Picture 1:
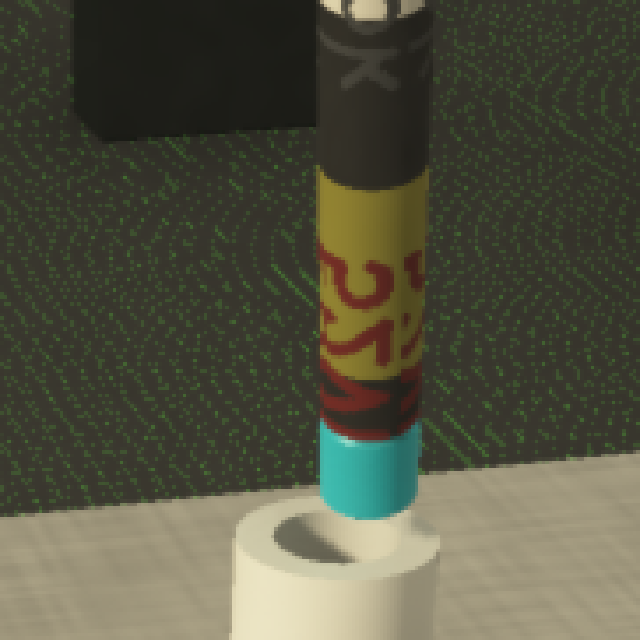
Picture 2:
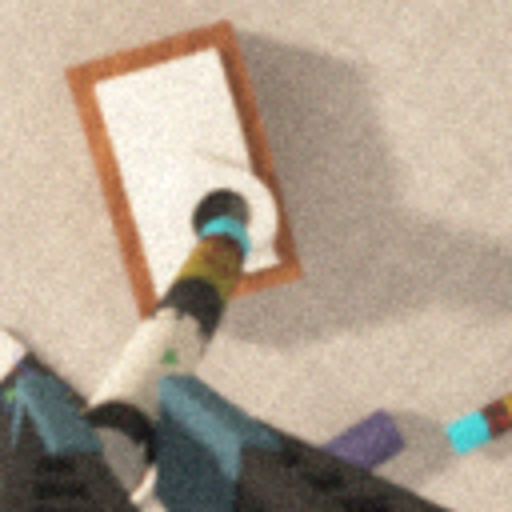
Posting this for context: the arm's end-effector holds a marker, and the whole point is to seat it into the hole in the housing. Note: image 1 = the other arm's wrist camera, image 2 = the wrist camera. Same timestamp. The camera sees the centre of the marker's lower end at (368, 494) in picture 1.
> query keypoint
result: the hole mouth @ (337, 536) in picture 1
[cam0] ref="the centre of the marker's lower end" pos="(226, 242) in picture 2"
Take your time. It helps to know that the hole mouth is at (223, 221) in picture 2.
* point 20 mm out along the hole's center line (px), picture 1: (345, 385)
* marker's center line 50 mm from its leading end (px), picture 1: (374, 141)
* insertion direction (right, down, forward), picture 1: [0.02, 0.88, 0.48]
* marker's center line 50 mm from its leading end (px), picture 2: (190, 310)
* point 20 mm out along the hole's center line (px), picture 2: (236, 232)
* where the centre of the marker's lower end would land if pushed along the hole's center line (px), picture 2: (222, 238)
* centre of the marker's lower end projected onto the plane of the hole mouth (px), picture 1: (365, 545)
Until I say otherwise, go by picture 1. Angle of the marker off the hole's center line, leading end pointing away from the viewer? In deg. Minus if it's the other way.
17
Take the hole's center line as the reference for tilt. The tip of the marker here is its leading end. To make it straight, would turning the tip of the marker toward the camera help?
Yes
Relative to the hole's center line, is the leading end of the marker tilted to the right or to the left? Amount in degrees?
right, 2°
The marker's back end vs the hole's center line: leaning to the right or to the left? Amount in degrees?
left, 2°
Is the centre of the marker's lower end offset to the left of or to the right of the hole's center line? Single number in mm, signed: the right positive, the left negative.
3.5
